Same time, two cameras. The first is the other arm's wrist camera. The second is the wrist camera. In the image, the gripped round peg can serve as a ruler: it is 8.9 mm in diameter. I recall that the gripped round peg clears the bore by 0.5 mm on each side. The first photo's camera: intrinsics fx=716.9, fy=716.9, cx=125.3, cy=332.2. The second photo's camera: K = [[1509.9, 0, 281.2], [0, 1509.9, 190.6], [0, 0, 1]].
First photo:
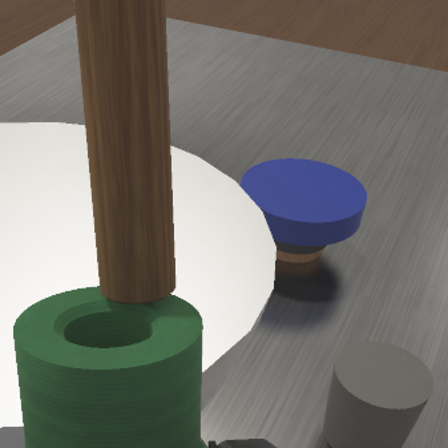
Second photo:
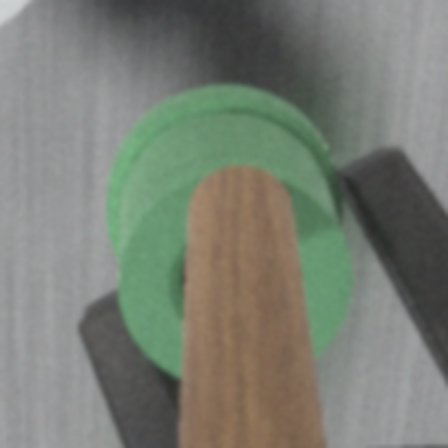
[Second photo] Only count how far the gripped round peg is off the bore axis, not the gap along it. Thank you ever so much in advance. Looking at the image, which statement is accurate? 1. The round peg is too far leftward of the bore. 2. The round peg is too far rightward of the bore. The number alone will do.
2
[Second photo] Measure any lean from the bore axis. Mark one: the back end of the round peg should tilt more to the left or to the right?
right
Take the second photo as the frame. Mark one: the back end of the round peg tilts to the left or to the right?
left
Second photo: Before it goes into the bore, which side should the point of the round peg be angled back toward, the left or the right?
It should be angled back toward the left.
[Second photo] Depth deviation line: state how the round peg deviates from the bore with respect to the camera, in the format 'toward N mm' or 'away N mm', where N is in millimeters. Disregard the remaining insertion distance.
toward 7 mm
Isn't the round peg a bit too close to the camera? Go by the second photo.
Yes
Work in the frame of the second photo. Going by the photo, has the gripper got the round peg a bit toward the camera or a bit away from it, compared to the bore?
A bit toward the camera, 7 mm.
